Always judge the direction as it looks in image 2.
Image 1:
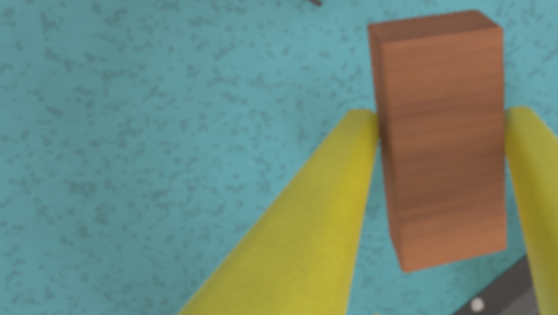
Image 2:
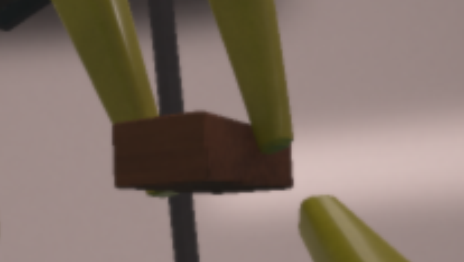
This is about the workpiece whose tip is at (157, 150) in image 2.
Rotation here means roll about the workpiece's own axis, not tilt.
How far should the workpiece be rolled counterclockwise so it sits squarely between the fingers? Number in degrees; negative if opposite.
16
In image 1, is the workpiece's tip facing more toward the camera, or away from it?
Away
